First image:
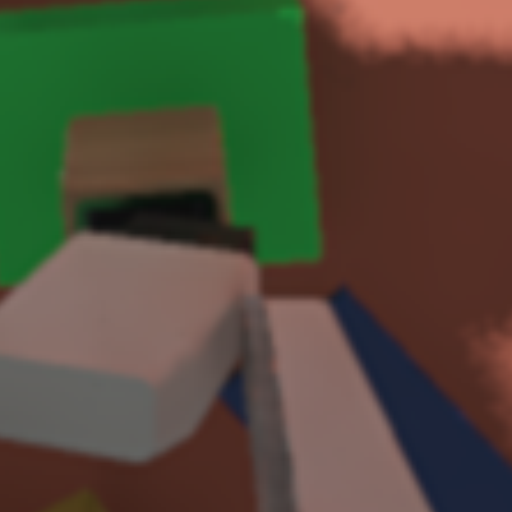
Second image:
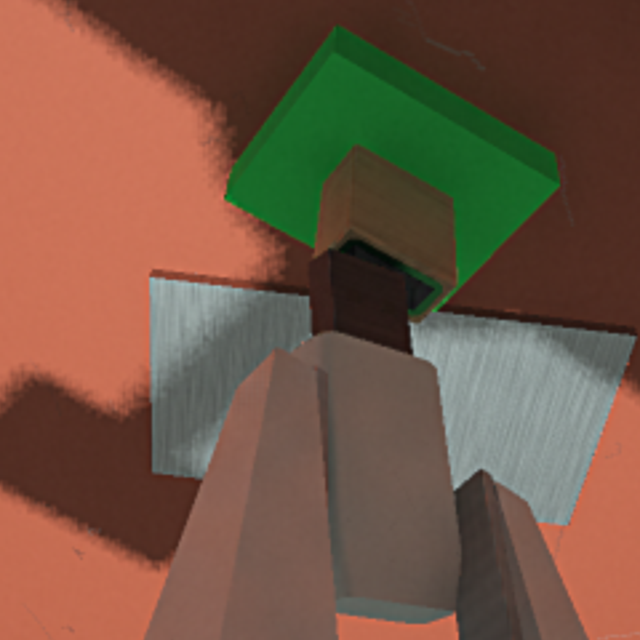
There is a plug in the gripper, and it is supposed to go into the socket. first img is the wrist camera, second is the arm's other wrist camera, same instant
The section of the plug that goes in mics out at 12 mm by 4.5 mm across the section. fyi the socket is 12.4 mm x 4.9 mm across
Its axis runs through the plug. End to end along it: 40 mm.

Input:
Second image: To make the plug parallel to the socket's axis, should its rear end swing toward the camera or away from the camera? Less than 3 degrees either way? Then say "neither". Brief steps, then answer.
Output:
Leading end at (356,268)
30 mm back along its center line: (378,514)
If it were straight, that would be at (341,468)
The difference has a component of 57.3 px away from the camera
At about 6.19 px/mm, that's 57.3 / 6.19 = 9.3 mm
Its rear end leans asin(9.3 / 30) = 18° that way, so its leading end points toward the camera
Answer: toward

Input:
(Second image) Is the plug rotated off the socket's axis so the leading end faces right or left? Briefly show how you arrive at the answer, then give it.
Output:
Leading end at (356,268)
30 mm back along its center line: (378,514)
If it were straight, that would be at (341,468)
The difference has a component of 39.6 px right
At about 9.8 px/mm, that's 39.6 / 9.8 = 4.0 mm
Its rear end leans asin(4.0 / 30) = 8° that way, so its leading end points left
Answer: left

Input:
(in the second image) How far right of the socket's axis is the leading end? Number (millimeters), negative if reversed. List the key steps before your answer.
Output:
Leading end at (356,268), socket at (384,278)
Gap along the axis ≈ 2.2 mm
Pushed straight in, it lands at (357,256)
Its miss has a component of 28.6 px left
Scale that way ≈ 7.99 px/mm
Offset = 28.6 / 7.99 = 3.6 mm
Answer: -3.6

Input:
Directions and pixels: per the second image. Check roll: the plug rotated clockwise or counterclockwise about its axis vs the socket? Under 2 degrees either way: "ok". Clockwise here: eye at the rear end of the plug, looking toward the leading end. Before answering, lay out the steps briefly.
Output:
Across its leading end, its midline runs from (317,254) to (393,281)
Matched to the socket, that would run from (314,256) to (395,279)
So it's rolled about 6° clockwise
Answer: clockwise

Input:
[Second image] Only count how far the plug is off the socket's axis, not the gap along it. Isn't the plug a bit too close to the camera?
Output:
Yes

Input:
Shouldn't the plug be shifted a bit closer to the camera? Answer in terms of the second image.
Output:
No
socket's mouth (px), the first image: (147,226)
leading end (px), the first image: (196,242)
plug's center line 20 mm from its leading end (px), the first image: (137,312)
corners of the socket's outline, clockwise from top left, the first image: (83,209), (207,198), (211,244), (88,254)
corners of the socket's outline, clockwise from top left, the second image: (354,244), (436,288), (413,311), (332,268)
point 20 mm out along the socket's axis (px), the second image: (379,399)
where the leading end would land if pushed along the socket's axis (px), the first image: (195,231)
